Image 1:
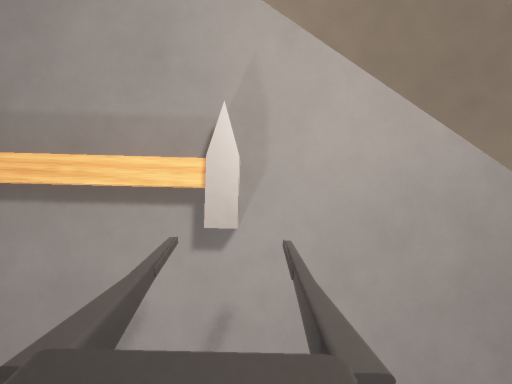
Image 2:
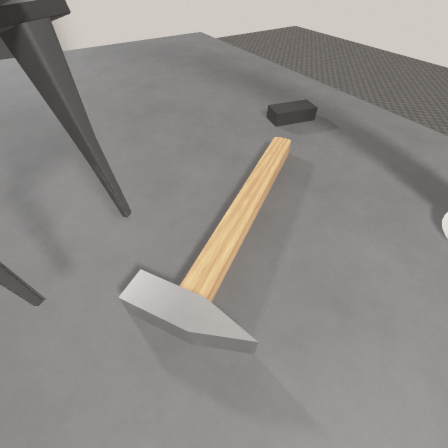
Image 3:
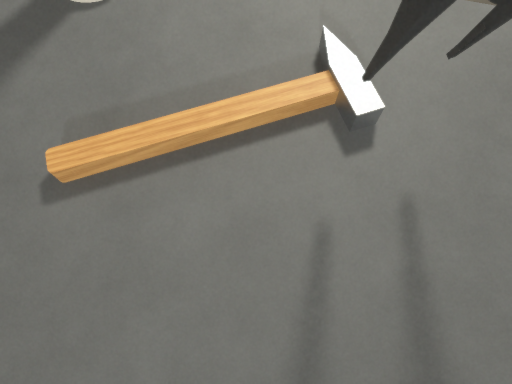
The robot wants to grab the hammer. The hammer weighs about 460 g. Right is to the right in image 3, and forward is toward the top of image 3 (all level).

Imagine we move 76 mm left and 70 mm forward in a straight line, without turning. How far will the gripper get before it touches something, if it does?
All the way
